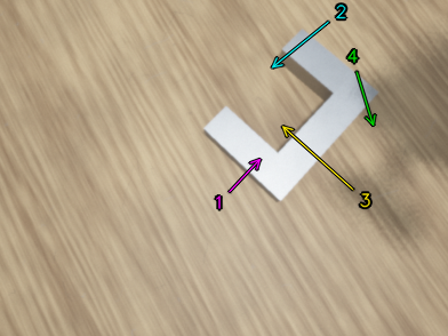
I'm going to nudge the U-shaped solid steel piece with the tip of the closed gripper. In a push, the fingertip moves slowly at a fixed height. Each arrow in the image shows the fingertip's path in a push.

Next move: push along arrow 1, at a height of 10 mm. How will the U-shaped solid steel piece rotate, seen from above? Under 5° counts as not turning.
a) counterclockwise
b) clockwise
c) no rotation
c
